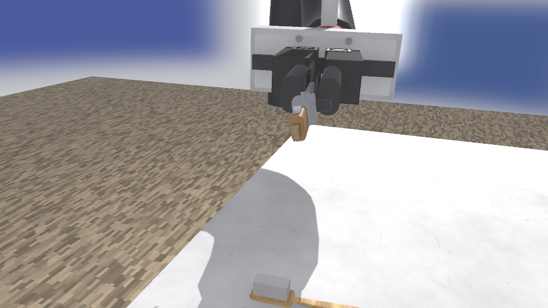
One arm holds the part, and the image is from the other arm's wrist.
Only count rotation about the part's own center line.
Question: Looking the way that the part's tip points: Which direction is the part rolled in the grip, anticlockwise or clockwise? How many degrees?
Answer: Clockwise, 11 deg
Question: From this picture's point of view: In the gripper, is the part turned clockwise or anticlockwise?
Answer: Anticlockwise
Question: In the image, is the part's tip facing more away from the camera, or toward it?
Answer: Toward
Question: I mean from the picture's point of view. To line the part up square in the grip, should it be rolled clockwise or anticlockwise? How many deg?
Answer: Clockwise, 11 deg
